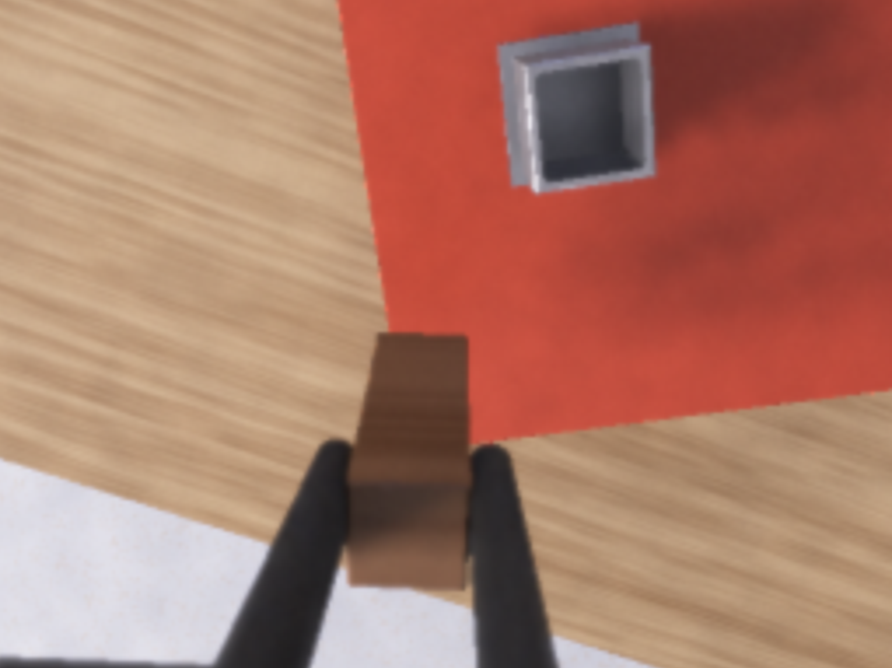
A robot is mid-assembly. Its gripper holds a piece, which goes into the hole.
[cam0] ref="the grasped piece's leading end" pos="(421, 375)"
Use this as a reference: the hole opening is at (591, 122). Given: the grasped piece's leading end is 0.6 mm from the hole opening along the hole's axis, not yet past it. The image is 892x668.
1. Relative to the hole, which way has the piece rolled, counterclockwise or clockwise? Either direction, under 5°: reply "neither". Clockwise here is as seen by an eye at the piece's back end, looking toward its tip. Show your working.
Across its tip, its midline runs from (379, 374) to (462, 376)
Matched to the hole, that would run from (380, 380) to (462, 370)
So it's rolled about 9° clockwise
So: Clockwise
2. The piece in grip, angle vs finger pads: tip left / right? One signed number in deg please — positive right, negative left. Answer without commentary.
0
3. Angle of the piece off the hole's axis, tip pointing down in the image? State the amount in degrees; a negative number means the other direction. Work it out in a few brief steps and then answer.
Tip at (421, 375)
50 mm back along its center line: (408, 523)
If it were straight, that would be at (419, 511)
The difference has a component of 12.6 px down in the image
At about 7.47 px/mm, that's 12.6 / 7.47 = 1.7 mm
Its back end leans asin(1.7 / 50) = 2° that way, so its tip points up in the image
So: -2
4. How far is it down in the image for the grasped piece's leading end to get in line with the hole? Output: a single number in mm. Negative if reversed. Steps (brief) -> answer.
Tip at (421, 375), hole at (591, 122)
Gap along the axis ≈ 0.6 mm
Pushed straight in, it lands at (421, 374)
Its miss has a component of 252.5 px down in the image
Scale that way ≈ 6.56 px/mm
Offset = 252.5 / 6.56 = 38.5 mm
So: -38.5
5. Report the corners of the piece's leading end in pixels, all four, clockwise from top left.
(379, 333), (464, 336), (461, 415), (379, 412)
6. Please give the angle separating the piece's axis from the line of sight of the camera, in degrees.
21°
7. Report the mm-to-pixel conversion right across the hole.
6.9
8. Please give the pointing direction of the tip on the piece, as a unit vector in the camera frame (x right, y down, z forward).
[0.05, -0.48, 0.88]
